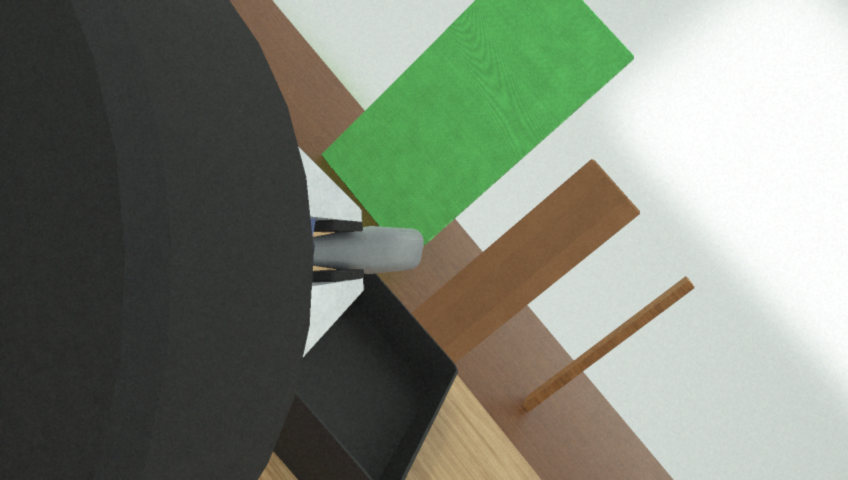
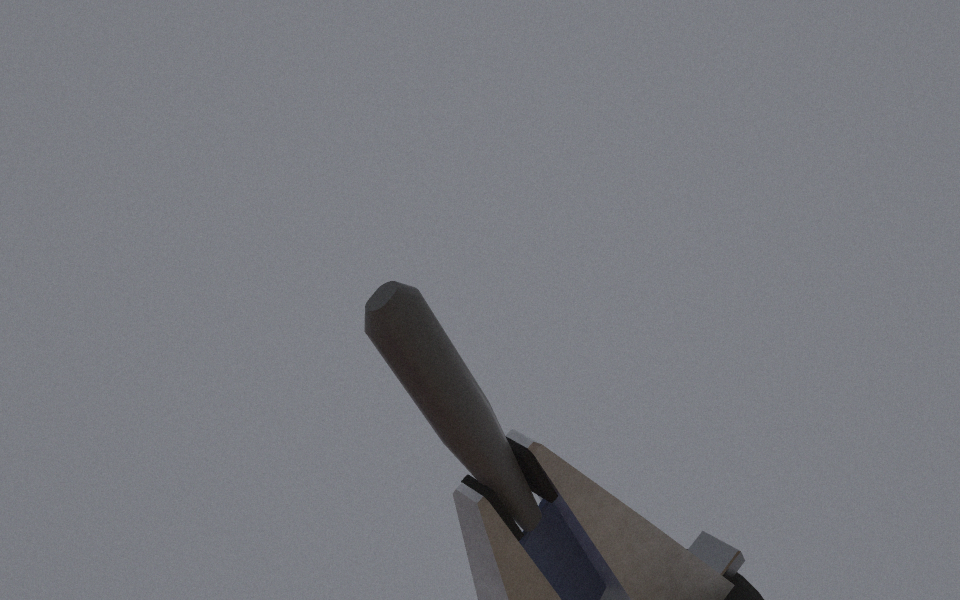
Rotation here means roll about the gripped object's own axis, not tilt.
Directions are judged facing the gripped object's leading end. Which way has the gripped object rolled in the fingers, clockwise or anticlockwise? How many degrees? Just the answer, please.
Anticlockwise, 12°

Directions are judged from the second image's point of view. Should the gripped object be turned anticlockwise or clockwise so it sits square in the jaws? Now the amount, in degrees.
Clockwise, 12°

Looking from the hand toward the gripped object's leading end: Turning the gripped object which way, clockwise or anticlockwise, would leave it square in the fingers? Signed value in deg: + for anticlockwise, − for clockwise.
12

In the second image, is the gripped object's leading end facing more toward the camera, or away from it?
Toward

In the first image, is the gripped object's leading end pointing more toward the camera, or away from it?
Away

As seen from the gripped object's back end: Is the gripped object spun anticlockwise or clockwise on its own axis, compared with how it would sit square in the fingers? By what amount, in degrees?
Clockwise, 12°
